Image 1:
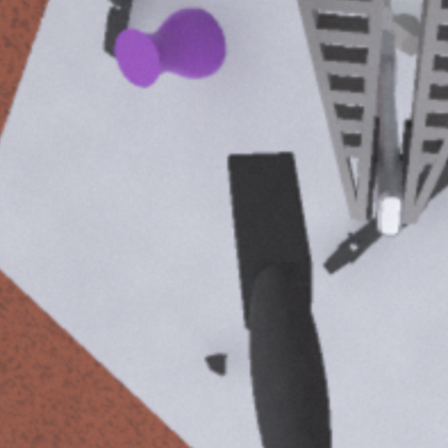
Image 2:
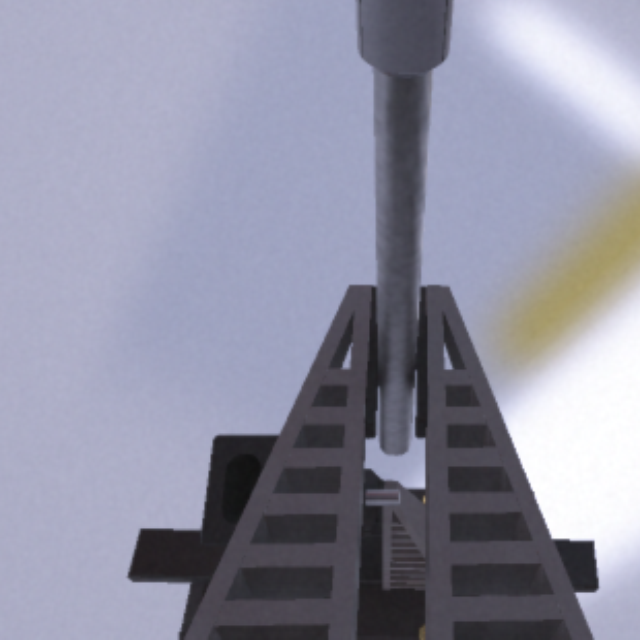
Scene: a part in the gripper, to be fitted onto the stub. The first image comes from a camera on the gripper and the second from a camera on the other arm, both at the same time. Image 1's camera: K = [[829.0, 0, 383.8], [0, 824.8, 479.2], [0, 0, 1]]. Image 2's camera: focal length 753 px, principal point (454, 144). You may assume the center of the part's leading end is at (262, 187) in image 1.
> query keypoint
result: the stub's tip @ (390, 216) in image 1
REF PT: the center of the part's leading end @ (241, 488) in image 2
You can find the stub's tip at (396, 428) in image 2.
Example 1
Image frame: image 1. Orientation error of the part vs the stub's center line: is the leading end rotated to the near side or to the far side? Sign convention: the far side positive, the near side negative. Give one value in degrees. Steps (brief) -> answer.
If it were straight, the part would be seen about 25° from end-on
It's seen about 42° from end-on
Its rear end leans 42 - 25 = 17° to the far side, so its leading end points to the near side
So: -17
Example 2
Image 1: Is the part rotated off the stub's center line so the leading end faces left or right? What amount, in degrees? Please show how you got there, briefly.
Leading end at (262, 187)
30 mm back along its center line: (284, 346)
If it were straight, that would be at (241, 292)
The difference has a component of 41.4 px right
At about 7.83 px/mm, that's 41.4 / 7.83 = 5.3 mm
Its rear end leans asin(5.3 / 30) = 10° that way, so its leading end points left
So: 10 degrees left
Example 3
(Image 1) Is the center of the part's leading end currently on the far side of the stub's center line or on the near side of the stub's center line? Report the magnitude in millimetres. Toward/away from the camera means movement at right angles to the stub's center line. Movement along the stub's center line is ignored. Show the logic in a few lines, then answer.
Image 1: leading end at (262, 187), stub at (390, 216)
Image 2: leading end at (241, 488), stub at (396, 428)
Let g be the gap along the axis, d the offset away from image 1's camera, and s the offset to the right in image 1
s ≈ -20.2 mm
In image 1 it looks -5.3 mm out along the axis: 0.44 g + 0.89 d + 0.15 s = -5.3
In image 2 it looks 7.3 mm out along the axis: 0.39 g - 0.92 d - 0.01 s = 7.3
Solving: g = 5.6 mm, d = -5.3 mm
So: 5.3 mm to the near side
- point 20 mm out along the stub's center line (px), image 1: (394, 279)
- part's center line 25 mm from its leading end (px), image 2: (296, 493)
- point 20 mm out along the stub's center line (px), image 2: (394, 483)
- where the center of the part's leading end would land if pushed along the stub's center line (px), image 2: (235, 472)
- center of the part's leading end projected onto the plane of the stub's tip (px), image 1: (265, 172)
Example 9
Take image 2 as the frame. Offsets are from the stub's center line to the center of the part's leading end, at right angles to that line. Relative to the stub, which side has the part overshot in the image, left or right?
Left
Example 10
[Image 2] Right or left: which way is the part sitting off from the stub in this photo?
left
